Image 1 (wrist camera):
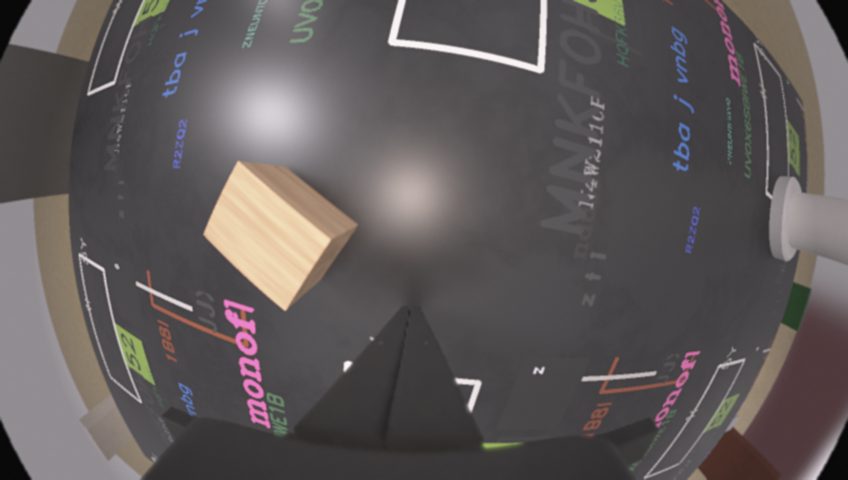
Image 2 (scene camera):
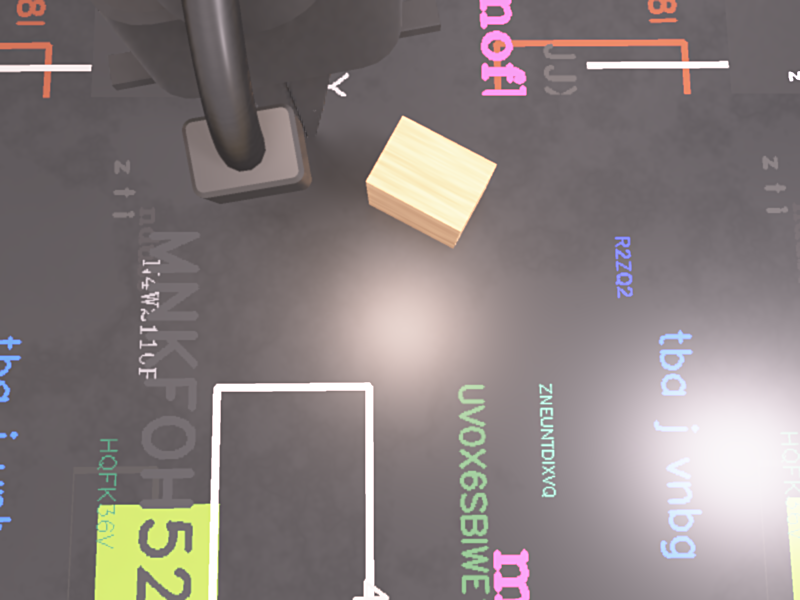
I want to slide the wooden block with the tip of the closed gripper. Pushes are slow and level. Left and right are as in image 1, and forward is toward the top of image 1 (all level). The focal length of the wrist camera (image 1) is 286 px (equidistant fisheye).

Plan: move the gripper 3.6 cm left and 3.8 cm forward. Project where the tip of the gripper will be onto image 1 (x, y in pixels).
(334, 239)

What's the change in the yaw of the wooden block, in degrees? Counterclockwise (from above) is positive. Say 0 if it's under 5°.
13
